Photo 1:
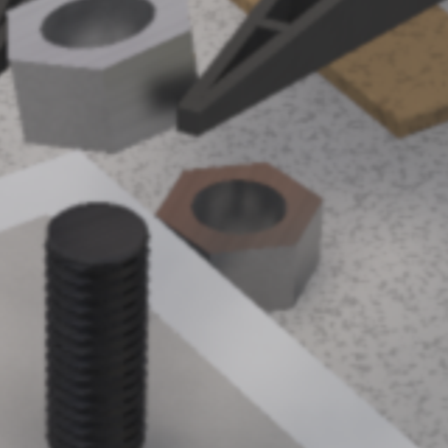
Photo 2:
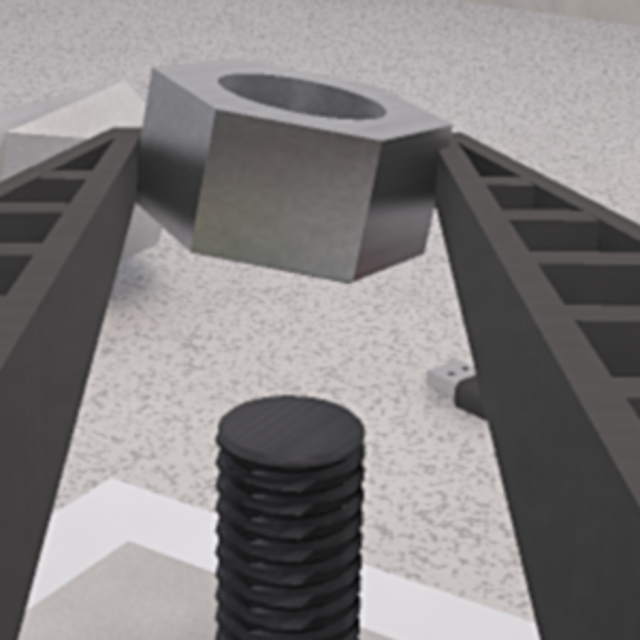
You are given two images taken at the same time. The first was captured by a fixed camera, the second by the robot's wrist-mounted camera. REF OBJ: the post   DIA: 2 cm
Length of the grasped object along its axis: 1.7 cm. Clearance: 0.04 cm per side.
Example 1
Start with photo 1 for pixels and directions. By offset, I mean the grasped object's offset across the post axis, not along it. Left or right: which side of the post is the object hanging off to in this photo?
right

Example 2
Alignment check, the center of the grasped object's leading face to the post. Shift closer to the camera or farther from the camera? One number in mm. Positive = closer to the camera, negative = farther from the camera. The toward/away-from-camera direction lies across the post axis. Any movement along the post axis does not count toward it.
0.2

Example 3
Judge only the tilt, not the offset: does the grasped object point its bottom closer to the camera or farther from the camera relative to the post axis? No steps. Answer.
Closer

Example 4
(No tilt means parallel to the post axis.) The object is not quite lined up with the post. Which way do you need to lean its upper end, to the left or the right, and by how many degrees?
To the right, 9°

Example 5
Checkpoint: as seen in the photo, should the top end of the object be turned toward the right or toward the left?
right
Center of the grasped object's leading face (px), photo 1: (111, 105)
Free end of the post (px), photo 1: (97, 229)
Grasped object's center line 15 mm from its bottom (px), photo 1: (99, 30)
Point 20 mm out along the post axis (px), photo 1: (97, 137)
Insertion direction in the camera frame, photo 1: [0.04, 0.74, 0.68]
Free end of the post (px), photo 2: (291, 424)
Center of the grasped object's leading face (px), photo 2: (276, 228)
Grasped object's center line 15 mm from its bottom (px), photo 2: (299, 111)
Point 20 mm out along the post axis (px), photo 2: (293, 277)
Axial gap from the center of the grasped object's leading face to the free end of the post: 26.8 mm
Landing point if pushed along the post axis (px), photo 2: (274, 428)
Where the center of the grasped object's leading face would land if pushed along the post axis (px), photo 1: (110, 228)
